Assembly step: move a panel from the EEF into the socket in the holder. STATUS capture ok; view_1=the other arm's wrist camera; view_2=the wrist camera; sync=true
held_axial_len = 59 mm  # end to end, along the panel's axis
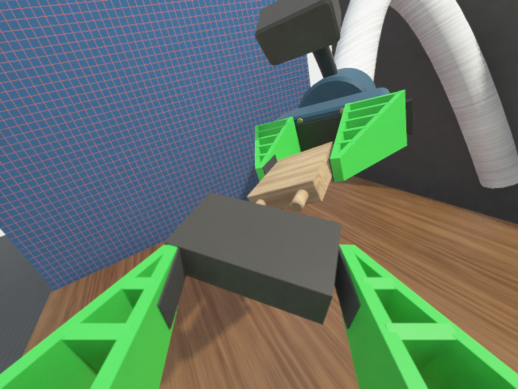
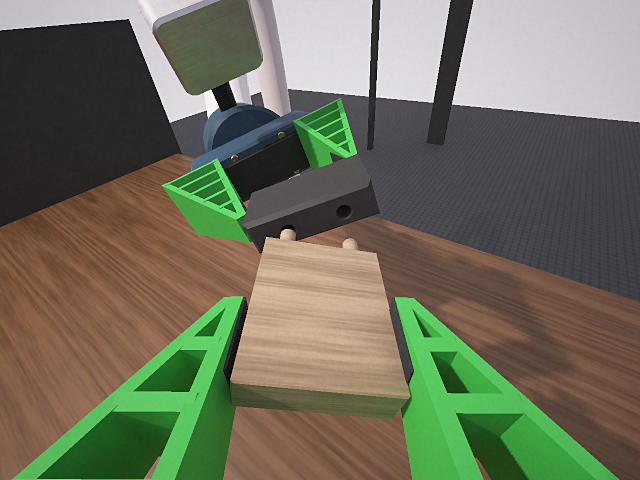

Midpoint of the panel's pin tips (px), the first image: [273, 211]
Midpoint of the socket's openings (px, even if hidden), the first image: [267, 219]
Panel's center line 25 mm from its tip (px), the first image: [290, 184]
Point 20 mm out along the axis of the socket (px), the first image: [280, 193]
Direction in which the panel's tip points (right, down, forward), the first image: [-0.42, 0.52, -0.74]
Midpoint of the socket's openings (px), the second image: [315, 221]
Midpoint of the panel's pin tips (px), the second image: [319, 238]
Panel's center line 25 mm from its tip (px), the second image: [319, 287]
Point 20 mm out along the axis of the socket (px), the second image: [318, 251]
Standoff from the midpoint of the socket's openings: 8.7 mm
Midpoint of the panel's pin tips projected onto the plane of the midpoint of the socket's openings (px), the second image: [318, 226]
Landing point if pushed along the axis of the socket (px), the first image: [267, 223]

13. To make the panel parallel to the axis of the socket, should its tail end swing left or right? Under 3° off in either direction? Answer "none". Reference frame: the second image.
Right

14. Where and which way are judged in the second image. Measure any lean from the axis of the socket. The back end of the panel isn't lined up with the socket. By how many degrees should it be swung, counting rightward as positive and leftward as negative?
+4°

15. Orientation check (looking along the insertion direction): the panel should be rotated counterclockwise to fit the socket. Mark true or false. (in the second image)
True

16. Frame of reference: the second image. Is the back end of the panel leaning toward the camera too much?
No

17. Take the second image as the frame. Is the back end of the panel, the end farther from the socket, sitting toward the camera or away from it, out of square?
Away from it

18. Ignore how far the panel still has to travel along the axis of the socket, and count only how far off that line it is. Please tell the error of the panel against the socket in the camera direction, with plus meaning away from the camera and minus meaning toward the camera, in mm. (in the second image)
+2.4 mm

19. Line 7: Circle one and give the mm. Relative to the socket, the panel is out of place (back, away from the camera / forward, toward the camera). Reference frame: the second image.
Back, away from the camera, 2.4 mm

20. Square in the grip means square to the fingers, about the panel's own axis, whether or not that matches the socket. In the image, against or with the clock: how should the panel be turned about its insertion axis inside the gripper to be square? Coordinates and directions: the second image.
against the clock

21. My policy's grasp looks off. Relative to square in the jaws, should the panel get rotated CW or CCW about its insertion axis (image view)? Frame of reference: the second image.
CCW

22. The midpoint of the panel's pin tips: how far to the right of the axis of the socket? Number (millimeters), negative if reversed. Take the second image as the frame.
+0.7
